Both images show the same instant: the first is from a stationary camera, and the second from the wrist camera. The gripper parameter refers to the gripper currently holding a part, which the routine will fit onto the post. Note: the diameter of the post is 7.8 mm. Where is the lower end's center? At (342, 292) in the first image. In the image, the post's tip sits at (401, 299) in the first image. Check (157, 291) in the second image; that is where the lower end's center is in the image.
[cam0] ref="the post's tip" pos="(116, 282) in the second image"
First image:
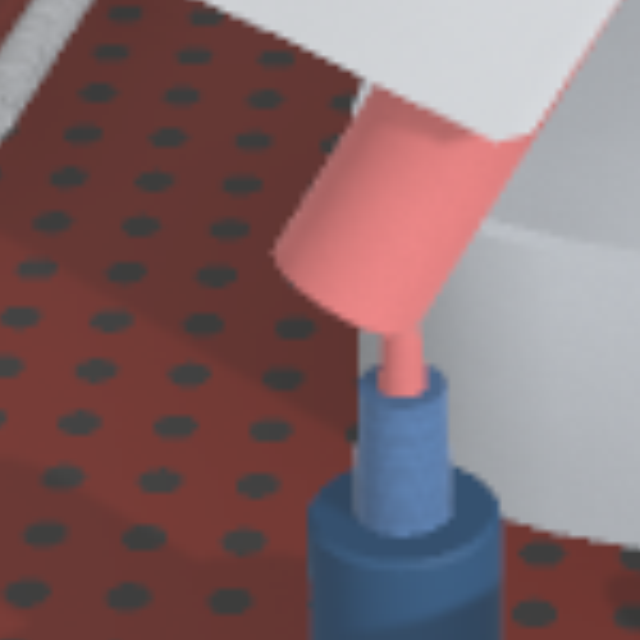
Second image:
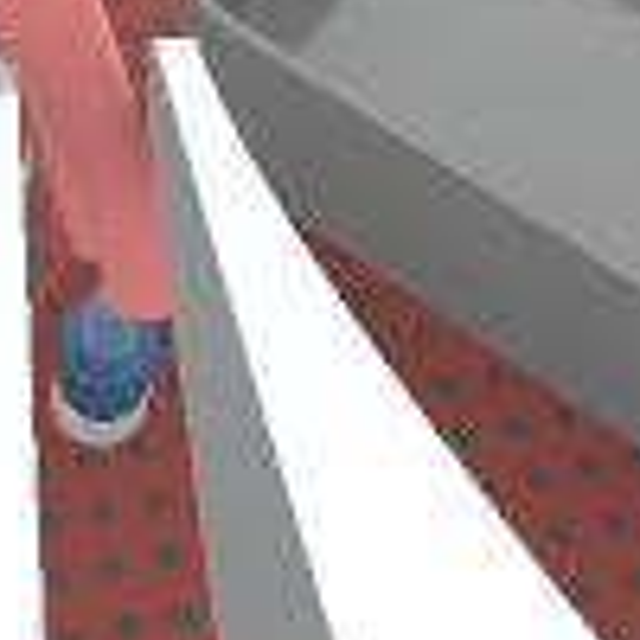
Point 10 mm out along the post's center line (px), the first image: (399, 190)
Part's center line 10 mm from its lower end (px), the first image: (408, 186)
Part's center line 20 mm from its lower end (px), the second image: (115, 180)
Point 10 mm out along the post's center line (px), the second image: (121, 251)
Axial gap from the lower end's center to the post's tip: 3.4 mm
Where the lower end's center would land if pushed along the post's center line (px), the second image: (155, 302)
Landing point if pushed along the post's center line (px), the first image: (343, 330)
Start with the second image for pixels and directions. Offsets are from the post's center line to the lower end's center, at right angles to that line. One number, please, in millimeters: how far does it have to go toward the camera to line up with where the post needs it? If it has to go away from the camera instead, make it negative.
-1.8 mm
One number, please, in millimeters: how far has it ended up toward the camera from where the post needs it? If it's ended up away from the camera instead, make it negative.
+1.8 mm
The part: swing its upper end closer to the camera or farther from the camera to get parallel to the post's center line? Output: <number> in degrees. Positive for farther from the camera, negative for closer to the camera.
-23.0
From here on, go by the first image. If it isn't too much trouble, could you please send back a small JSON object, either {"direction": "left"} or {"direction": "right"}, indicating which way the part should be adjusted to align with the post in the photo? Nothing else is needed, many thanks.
{"direction": "right"}
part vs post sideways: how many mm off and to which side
4.6 mm, left
